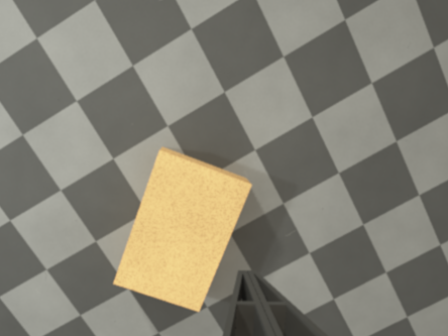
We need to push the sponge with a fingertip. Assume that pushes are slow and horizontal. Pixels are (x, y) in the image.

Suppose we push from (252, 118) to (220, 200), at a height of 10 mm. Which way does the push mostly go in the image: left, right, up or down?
down

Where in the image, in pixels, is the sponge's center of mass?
(180, 229)

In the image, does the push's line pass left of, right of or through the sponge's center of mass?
Right of it

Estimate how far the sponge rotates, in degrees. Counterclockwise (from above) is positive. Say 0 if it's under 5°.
-8
